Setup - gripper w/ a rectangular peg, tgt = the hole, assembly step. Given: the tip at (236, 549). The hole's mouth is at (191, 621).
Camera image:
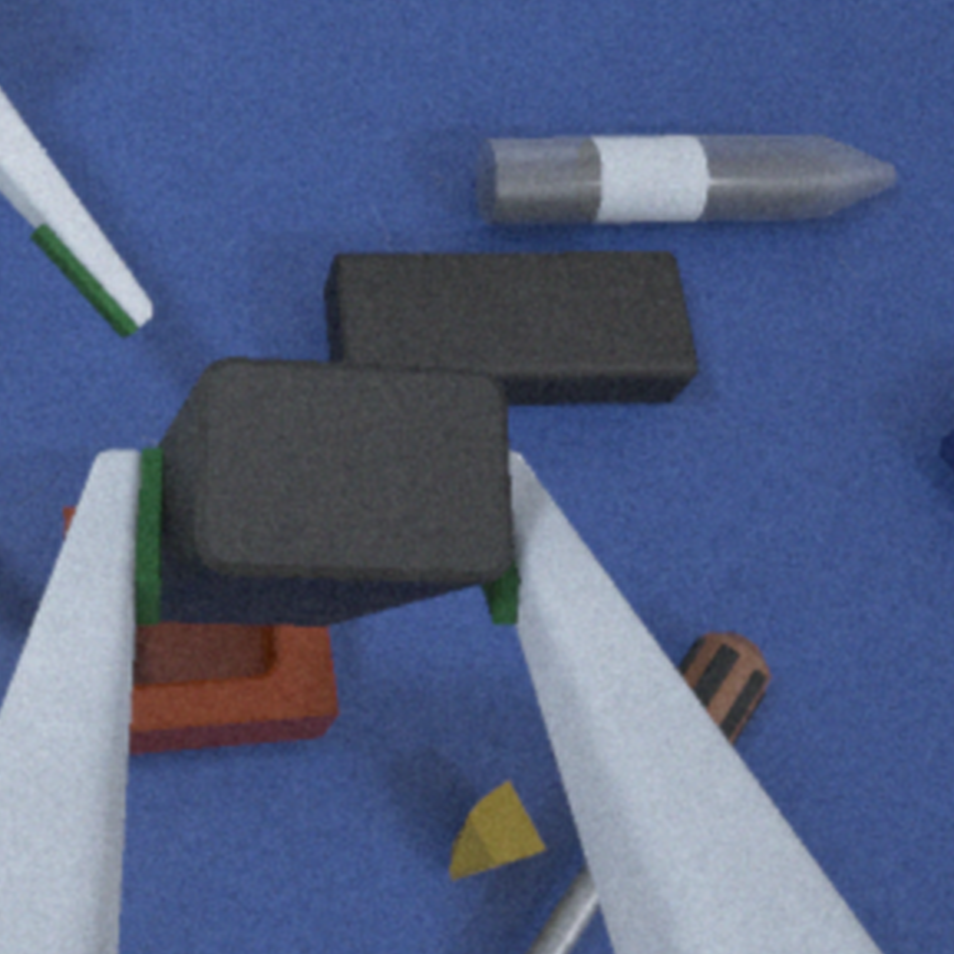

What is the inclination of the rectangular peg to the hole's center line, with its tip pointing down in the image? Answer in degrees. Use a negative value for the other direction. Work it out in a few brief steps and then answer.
Tip at (236, 549)
50 mm back along its center line: (306, 501)
If it were straight, that would be at (275, 420)
The difference has a component of 77.7 px down in the image
At about 8.97 px/mm, that's 77.7 / 8.97 = 8.7 mm
Its back end leans asin(8.7 / 50) = 10° that way, so its tip points up in the image
So: -10
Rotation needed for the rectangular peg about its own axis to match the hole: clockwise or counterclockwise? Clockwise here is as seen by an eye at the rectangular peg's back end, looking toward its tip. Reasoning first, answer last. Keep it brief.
Across its tip, its midline runs from (235, 617) to (236, 483)
Matched to the hole, that would run from (241, 617) to (230, 483)
So it's rolled about 5° clockwise
So: counterclockwise
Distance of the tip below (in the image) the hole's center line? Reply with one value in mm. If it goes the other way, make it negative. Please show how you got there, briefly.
Tip at (236, 549), hole at (191, 621)
Gap along the axis ≈ 79.5 mm
Pushed straight in, it lands at (198, 672)
Its miss has a component of 50.4 px down in the image
Scale that way ≈ 5.6 px/mm
Offset = 50.4 / 5.6 = 9.0 mm
So: 9.0
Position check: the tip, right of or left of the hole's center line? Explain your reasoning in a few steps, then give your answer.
Tip at (236, 549), hole at (191, 621)
Gap along the axis ≈ 79.5 mm
Pushed straight in, it lands at (198, 672)
Its miss has a component of 7.4 px right
Scale that way ≈ 5.48 px/mm
Offset = 7.4 / 5.48 = 1.4 mm
So: right
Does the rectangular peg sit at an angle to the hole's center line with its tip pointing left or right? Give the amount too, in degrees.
left, 4°
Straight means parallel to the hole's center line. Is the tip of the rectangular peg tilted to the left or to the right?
The tip is tilted to the left.
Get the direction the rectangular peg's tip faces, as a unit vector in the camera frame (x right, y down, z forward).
[-0.12, 0.33, 0.94]
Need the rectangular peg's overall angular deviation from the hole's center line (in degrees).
11°
